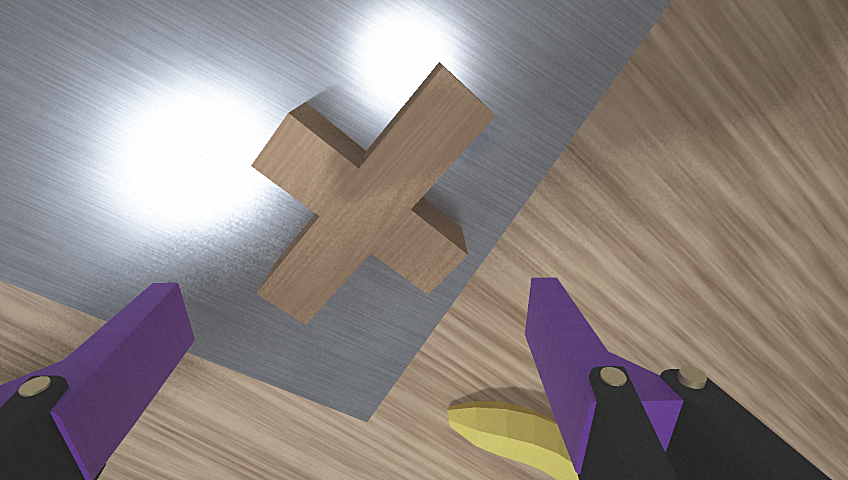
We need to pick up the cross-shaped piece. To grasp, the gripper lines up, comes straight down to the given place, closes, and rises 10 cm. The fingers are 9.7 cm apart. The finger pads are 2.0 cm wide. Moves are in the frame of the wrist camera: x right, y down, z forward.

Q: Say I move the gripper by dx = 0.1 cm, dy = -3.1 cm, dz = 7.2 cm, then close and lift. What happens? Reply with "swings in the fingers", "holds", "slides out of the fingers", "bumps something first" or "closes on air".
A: holds

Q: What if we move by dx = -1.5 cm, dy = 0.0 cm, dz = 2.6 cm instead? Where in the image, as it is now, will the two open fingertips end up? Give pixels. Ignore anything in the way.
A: [185, 300] and [467, 296]

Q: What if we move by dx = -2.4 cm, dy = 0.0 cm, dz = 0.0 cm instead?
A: [101, 312] and [442, 307]

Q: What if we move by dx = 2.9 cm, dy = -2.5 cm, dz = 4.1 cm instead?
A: [321, 227] and [576, 224]

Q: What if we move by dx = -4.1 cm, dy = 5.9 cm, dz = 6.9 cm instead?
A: [180, 419] and [399, 415]
